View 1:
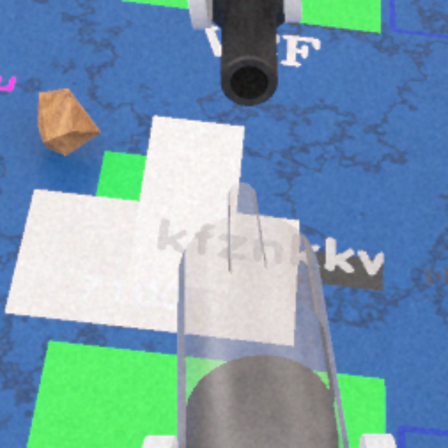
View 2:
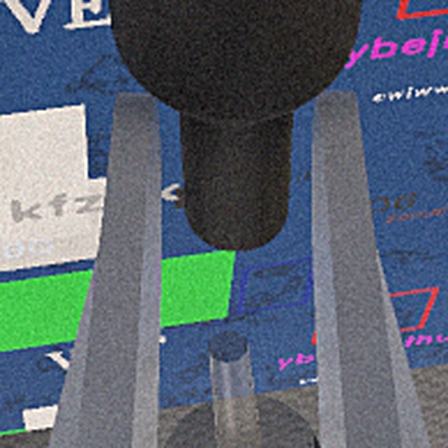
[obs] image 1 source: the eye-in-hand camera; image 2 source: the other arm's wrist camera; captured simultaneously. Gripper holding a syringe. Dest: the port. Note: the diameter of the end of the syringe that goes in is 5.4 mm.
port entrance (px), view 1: (249, 82)
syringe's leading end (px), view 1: (241, 195)
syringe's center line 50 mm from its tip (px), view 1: (257, 393)
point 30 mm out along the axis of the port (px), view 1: (249, 197)
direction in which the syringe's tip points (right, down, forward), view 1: [-0.03, -0.65, 0.76]
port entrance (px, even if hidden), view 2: (236, 208)
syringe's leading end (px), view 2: (228, 346)
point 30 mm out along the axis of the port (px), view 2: (237, 343)
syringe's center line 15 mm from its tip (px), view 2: (236, 421)
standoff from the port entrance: 2.99 cm
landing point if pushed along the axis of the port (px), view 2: (225, 212)
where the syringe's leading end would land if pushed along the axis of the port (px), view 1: (242, 81)

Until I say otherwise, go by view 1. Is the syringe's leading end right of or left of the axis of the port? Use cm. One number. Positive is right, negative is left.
-0.11

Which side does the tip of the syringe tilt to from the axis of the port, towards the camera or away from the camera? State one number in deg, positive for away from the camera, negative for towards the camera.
+12

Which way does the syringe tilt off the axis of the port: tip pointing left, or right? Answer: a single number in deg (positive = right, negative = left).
-2

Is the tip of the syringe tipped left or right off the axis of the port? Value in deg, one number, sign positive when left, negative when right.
+2
